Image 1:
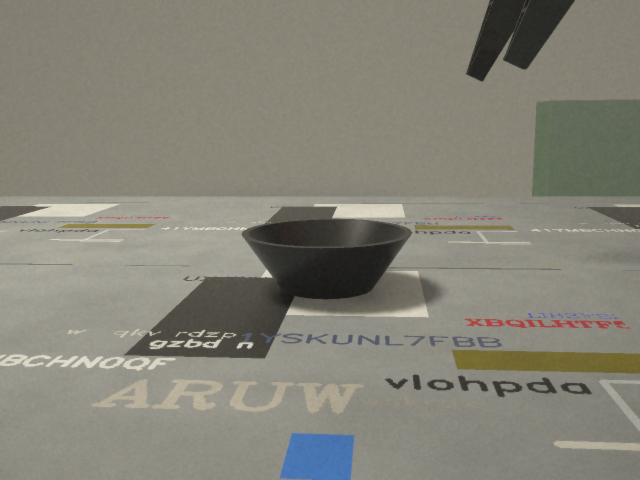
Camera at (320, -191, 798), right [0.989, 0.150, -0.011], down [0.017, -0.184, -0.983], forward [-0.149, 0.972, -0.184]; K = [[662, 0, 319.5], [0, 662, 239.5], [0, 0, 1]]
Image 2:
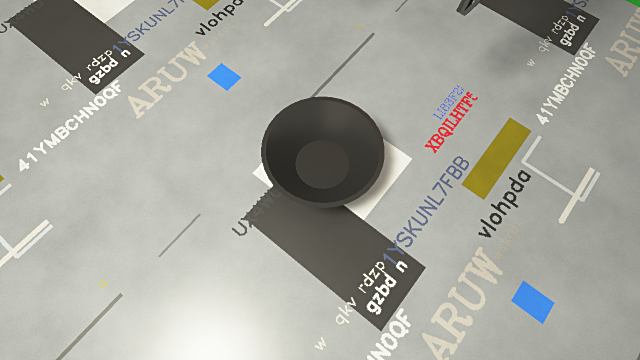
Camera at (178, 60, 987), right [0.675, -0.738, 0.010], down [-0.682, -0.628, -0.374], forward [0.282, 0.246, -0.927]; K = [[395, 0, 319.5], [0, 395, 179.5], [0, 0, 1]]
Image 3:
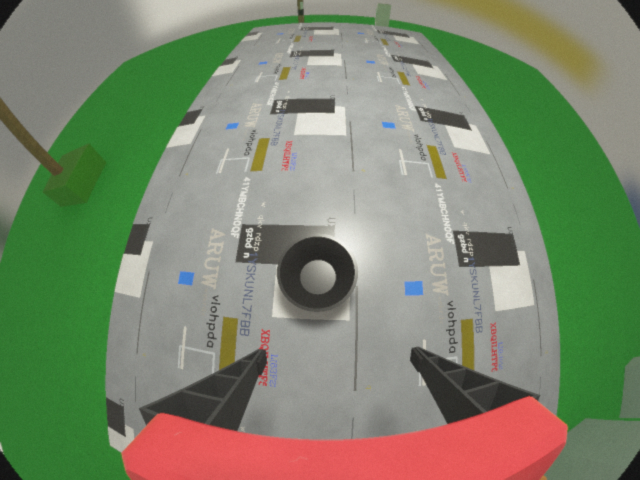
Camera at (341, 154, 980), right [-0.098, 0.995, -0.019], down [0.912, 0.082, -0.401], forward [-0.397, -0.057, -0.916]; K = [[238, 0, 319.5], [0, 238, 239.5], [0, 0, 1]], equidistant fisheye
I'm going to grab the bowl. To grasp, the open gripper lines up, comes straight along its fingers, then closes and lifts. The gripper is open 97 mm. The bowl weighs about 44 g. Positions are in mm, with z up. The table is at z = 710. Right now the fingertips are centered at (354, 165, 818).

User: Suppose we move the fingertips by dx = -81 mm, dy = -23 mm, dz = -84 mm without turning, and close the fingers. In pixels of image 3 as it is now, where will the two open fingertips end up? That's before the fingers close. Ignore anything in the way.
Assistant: (274, 272) and (364, 273)

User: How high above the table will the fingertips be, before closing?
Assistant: 25 mm

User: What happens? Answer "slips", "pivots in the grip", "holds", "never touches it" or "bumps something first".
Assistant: holds

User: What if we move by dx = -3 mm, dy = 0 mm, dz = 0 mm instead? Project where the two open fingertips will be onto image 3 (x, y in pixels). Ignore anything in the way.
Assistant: (267, 352) and (410, 349)

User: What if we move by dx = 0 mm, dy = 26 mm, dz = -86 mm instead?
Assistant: (311, 353) and (405, 349)

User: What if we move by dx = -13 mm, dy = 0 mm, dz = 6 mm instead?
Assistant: (267, 337) and (414, 335)

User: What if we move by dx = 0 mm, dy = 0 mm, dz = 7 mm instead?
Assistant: (264, 356) and (413, 354)
